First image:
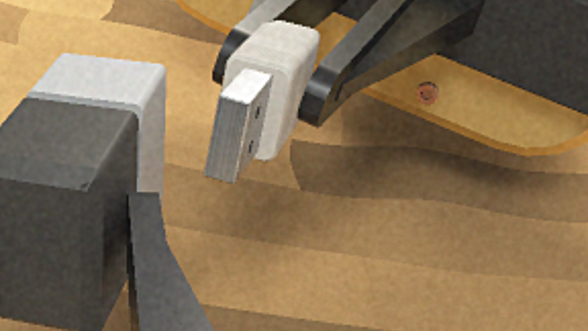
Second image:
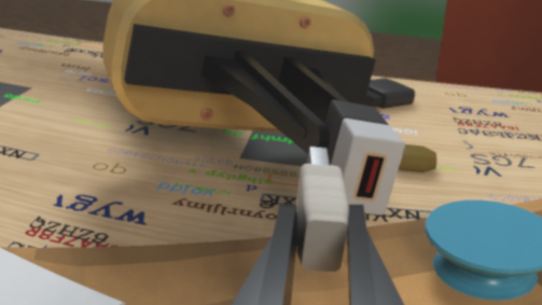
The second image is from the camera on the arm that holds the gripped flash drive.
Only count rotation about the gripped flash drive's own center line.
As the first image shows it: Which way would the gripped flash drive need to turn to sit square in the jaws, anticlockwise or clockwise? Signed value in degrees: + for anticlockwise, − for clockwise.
-8

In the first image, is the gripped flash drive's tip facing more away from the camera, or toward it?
toward

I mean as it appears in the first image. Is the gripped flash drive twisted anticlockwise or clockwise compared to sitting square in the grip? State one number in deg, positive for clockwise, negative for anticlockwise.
-8

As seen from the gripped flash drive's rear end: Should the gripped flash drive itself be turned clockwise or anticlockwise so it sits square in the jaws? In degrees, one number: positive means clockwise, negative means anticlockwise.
-8

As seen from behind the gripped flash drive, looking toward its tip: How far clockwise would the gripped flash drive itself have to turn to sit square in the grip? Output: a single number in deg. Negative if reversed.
-8
